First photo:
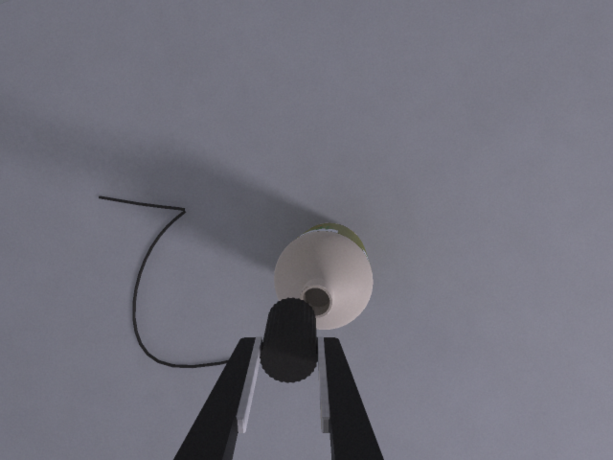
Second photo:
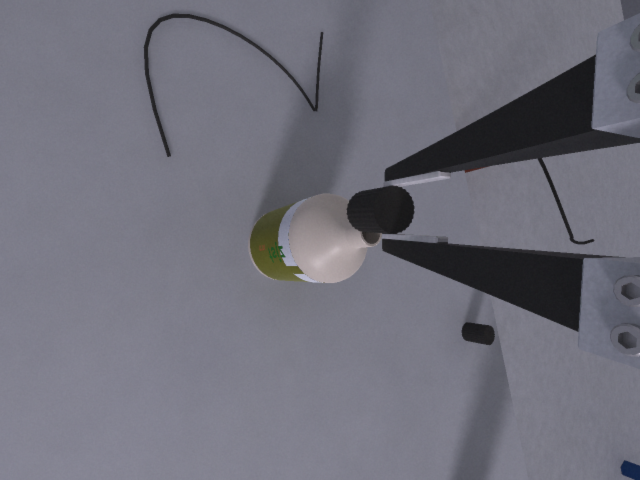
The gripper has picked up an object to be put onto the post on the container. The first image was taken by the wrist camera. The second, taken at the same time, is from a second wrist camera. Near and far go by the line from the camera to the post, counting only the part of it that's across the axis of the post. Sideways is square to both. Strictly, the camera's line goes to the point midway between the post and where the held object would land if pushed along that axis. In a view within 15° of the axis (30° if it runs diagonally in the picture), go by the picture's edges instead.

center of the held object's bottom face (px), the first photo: [291, 318]
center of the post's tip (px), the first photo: [315, 301]
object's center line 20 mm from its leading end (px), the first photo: [289, 350]
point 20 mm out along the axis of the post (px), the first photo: [310, 319]
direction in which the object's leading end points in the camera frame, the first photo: [0.00, -0.29, 0.96]
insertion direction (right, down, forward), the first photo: [0.13, -0.09, 0.99]
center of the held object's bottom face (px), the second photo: [365, 211]
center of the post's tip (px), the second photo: [371, 232]
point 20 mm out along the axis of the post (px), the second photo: [401, 227]
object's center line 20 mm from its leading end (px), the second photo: [388, 210]
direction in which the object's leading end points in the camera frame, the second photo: [-0.36, -0.05, 0.93]
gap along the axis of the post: 3.8 mm
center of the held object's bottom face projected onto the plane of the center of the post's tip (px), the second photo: [360, 212]
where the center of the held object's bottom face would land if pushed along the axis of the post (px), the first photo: [293, 315]

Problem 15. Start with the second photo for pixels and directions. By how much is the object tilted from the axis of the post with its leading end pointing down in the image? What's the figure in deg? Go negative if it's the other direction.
-5.3

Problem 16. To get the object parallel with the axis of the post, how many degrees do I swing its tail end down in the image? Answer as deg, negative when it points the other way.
-5.3

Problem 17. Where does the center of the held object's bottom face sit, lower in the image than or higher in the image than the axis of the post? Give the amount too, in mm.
higher, 10.4 mm

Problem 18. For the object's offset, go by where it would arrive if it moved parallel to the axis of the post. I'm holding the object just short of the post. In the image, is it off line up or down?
up

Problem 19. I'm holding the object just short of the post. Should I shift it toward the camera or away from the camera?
I should shift it away from the camera.

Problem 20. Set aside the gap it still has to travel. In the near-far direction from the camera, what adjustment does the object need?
Move it farther from the camera.

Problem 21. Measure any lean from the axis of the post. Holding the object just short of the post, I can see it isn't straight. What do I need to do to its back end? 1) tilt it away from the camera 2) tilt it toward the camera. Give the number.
1

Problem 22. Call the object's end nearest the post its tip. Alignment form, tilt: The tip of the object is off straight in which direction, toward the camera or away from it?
The tip is off straight by 12.5° away from the camera.

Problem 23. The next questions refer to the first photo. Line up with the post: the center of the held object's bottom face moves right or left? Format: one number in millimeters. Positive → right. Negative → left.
+6.4

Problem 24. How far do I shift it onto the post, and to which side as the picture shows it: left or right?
6.4 mm to the right
